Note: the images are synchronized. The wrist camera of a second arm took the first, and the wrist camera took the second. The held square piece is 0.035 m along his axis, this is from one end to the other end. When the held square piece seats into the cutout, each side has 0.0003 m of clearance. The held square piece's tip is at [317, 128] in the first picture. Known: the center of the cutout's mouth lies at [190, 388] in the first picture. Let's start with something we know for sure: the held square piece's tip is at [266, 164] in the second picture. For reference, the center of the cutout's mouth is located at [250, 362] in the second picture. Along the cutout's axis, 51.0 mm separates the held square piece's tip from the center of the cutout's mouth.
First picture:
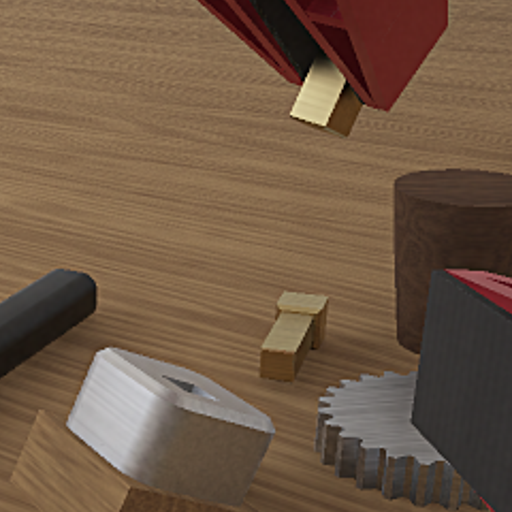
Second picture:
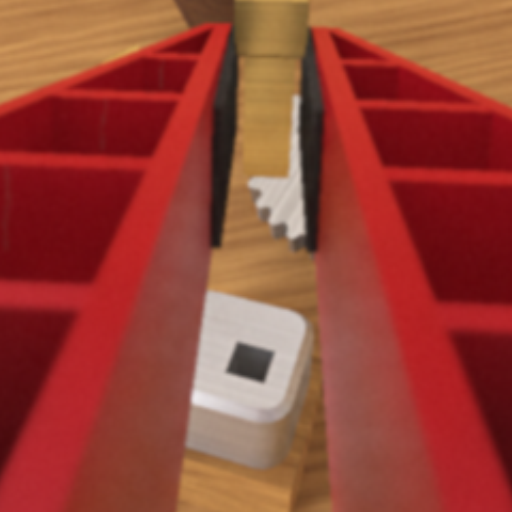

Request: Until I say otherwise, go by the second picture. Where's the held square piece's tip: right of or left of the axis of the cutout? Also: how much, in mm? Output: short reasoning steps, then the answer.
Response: Tip at [266, 164], cutout at [250, 362]
Gap along the axis ≈ 51.0 mm
Pushed straight in, it lands at [259, 361]
Its miss has a component of 9.2 px right
Scale that way ≈ 5.0 px/mm
Offset = 9.2 / 5.0 = 1.8 mm
Answer: Right, 1.8 mm
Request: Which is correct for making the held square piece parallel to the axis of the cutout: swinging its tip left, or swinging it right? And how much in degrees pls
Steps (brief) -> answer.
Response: Tip at [266, 164]
30 mm back along its center line: [271, 8]
If it were straight, that would be at [271, 8]
The difference has a component of 0.0 px right
At about 6.75 px/mm, that's 0.0 / 6.75 = 0.0 mm
Its rear end leans asin(0.0 / 30) = 0° that way
Answer: 0°
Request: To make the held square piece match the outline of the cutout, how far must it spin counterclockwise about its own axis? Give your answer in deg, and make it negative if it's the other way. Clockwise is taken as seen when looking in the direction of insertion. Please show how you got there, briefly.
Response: Across its tip, its midline runs from [246, 163] to [286, 165]
Matched to the cutout, that would run from [247, 160] to [285, 168]
So it's rolled about 15° counterclockwise
Answer: -15
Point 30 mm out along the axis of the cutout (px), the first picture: [258, 236]
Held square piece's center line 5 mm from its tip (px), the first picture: [330, 101]
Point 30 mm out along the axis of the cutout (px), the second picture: [253, 254]
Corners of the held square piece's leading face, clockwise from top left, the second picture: [247, 151], [286, 152], [286, 178], [245, 176]
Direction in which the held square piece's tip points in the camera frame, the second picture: [0.01, 0.82, 0.57]
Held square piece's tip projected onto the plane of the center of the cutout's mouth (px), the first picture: [198, 392]
